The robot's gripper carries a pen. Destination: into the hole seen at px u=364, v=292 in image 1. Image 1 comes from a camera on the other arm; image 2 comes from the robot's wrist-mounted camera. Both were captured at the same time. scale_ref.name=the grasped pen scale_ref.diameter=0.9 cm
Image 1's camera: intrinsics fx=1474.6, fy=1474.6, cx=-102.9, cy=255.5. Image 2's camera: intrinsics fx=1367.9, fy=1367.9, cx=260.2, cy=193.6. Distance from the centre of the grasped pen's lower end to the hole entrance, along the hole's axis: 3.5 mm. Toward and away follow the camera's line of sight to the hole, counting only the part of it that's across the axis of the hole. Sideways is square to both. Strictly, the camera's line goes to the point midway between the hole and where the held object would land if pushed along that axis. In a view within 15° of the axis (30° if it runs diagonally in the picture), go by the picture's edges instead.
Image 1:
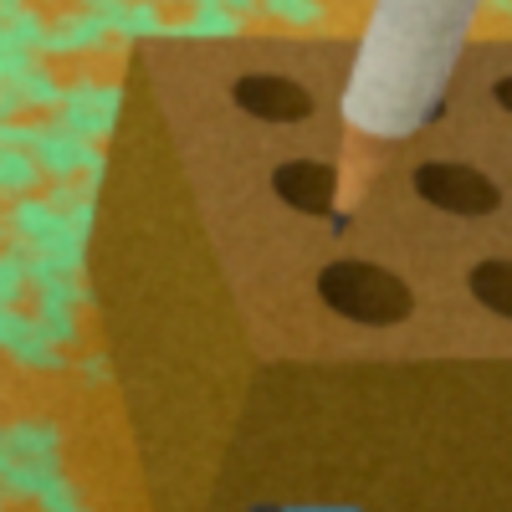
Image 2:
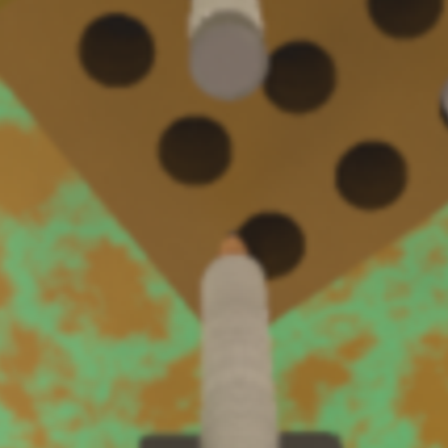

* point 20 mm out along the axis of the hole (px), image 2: (275, 294)
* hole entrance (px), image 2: (269, 245)
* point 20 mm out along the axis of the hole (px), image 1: (415, 170)
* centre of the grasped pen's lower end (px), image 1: (334, 236)
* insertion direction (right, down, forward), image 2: [-0.04, -0.33, 0.94]
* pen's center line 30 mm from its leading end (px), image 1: (406, 43)
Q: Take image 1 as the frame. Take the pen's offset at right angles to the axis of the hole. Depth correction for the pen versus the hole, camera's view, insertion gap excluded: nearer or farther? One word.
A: nearer
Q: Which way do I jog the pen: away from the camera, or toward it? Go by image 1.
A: toward
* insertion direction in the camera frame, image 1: [-0.08, 0.73, 0.67]
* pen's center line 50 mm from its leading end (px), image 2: (237, 378)
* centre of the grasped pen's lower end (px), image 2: (232, 232)
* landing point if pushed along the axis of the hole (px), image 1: (327, 256)
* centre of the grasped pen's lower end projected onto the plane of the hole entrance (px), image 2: (231, 224)
